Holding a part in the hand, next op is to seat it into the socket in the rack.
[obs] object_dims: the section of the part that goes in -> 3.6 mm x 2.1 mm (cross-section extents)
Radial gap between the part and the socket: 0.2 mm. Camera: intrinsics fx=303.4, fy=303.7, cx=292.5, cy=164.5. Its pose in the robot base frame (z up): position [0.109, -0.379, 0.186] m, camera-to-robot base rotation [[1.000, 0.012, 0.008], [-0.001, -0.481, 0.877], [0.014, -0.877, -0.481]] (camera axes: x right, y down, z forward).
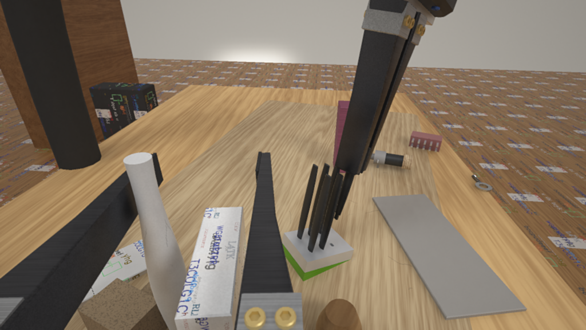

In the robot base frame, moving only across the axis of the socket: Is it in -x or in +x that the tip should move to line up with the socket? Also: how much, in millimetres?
+x, 2 mm
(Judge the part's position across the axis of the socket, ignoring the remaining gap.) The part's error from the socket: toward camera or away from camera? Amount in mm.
Away from camera, 3 mm.
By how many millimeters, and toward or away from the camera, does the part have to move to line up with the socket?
3 mm toward the camera.
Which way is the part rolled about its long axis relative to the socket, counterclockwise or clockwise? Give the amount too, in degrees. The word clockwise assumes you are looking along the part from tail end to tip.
Unclear from this view: somewhere between 56° clockwise and 33° counterclockwise. I'd look again from closer, or from another side.
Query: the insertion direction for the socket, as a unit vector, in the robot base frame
[-0.16, -0.09, -0.98]
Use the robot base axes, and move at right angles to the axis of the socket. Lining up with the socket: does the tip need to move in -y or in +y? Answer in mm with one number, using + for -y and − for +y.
3
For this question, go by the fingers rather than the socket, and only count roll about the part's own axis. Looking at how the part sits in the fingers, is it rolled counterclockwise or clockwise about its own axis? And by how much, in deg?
Can't tell exactly from this view: probably between 32° clockwise and 57° counterclockwise. A closer look or another angle would help.
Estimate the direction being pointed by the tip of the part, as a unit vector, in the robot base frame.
[-0.20, -0.12, -0.97]
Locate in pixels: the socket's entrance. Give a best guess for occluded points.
(331, 244)
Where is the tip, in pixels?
(335, 218)
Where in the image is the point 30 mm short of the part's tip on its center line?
(346, 185)
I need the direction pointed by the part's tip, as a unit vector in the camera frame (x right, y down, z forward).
[-0.22, 0.91, 0.36]
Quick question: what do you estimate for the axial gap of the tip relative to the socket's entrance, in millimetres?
23 mm
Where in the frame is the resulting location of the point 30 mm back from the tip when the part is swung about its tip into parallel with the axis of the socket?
(345, 185)
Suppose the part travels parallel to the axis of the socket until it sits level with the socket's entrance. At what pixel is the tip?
(329, 242)
